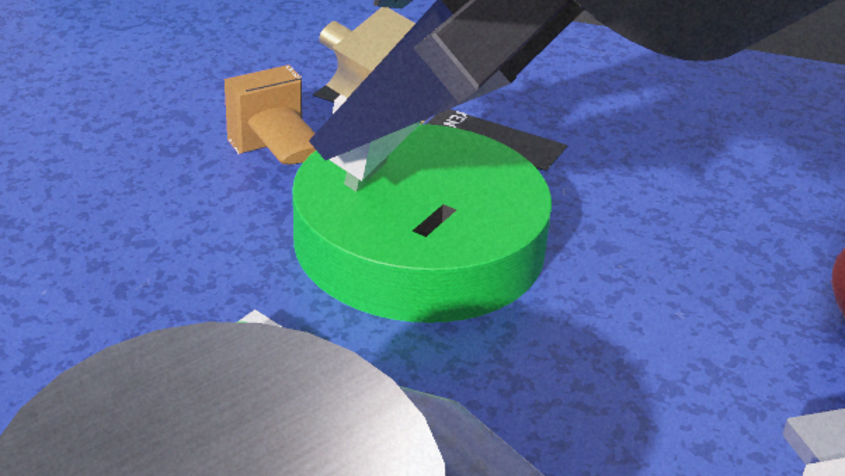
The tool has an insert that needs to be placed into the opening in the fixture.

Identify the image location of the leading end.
(365, 173)
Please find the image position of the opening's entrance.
(434, 220)
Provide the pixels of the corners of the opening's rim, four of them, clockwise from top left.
(411, 231), (443, 203), (457, 209), (425, 237)
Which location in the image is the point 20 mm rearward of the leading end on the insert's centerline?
(376, 126)
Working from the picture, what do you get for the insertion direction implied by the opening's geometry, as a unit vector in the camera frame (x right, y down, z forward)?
[0.01, 0.87, 0.49]
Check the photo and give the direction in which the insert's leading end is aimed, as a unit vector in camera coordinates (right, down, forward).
[-0.10, 0.69, 0.72]
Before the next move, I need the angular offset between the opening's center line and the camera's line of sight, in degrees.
54.4°
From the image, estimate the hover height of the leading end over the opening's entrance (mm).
1.9 mm
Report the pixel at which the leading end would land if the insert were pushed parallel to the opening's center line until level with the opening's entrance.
(365, 179)
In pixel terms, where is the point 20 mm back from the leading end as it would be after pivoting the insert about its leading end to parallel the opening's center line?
(367, 113)
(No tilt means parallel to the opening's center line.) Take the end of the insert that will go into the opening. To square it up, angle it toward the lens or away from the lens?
Toward the lens
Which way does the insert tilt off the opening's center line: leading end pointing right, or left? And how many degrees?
Left, 7.9°
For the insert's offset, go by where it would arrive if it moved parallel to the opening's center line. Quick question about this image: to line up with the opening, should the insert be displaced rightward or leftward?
It should be displaced rightward.
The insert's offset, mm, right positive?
-19.7 mm
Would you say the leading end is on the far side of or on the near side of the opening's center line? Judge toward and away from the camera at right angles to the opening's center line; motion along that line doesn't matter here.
Far side
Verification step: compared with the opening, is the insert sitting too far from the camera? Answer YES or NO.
YES
